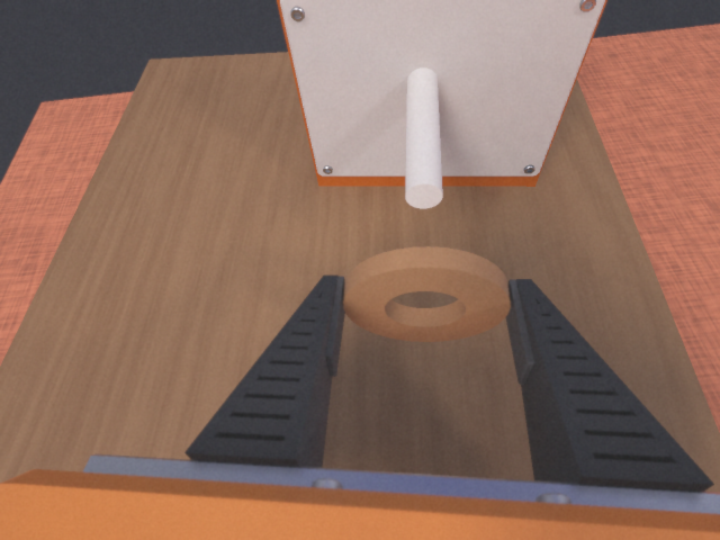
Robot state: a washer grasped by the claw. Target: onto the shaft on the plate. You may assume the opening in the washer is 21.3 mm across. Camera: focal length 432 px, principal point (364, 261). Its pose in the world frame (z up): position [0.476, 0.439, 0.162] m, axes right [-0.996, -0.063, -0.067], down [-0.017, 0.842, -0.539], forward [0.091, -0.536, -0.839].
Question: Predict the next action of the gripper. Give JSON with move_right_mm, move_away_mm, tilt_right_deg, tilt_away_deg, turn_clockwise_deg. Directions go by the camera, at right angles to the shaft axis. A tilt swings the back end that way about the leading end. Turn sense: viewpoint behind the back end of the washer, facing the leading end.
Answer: {"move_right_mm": 0.2, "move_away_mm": -2.9, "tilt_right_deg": 0, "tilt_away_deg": 0, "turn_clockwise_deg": 0}

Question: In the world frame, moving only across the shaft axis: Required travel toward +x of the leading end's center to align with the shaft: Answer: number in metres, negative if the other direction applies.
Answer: 0.0000

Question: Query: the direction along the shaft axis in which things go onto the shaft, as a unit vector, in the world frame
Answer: [0.00, -1.00, 0.00]

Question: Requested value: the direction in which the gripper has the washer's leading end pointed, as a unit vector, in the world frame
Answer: [0.00, -1.00, 0.00]

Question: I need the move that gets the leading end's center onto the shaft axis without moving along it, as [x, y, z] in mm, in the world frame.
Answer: [0.0, 0.0, 2.9]
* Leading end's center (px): (424, 290)
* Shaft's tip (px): (423, 196)
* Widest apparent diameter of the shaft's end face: 37 px
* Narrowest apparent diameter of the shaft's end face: 25 px
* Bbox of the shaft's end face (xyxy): [405, 184, 442, 208]
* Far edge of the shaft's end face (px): (424, 208)
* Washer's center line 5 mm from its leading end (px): (424, 307)
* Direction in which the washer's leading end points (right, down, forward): [0.06, -0.84, 0.53]
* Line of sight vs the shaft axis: 49°
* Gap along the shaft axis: 0.0311 m
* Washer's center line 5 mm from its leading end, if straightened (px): (424, 307)
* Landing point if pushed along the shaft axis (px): (423, 203)
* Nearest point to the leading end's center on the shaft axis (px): (425, 285)
